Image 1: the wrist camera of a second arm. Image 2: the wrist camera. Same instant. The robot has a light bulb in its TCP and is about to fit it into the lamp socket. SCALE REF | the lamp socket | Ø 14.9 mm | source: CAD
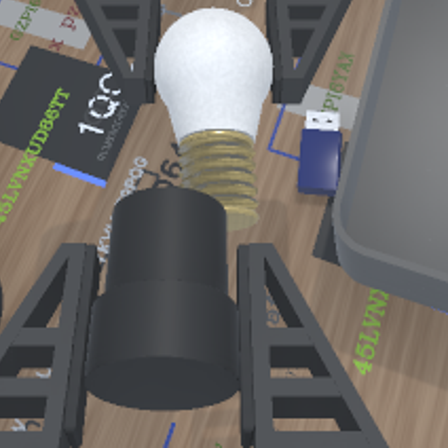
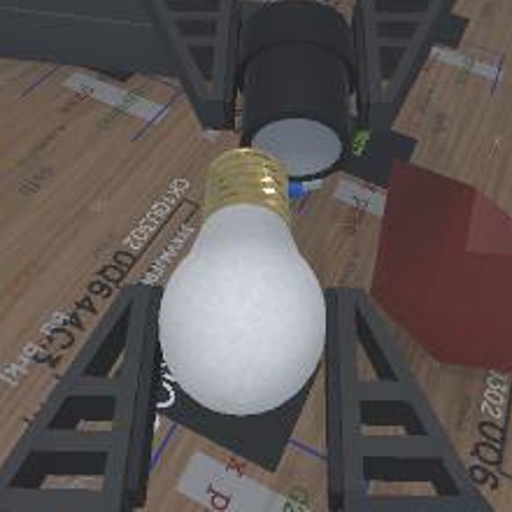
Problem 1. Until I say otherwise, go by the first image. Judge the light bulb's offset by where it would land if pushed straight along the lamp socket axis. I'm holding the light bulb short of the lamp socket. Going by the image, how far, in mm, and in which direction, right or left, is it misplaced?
8 mm, right

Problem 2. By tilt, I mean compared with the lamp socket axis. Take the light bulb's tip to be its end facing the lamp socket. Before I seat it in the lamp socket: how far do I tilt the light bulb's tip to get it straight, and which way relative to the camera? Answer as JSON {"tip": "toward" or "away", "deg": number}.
{"tip": "toward", "deg": 13}

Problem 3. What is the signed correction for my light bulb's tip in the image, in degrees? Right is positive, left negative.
-2°

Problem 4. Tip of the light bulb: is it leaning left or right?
Right.

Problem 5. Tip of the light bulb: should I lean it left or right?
Left.

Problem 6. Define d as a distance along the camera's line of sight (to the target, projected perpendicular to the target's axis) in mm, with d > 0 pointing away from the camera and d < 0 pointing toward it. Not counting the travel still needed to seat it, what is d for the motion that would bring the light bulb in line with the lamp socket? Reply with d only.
-5

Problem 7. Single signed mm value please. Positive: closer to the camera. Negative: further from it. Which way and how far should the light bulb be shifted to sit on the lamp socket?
5

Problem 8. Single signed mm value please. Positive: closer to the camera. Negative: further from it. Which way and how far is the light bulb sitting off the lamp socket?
-5
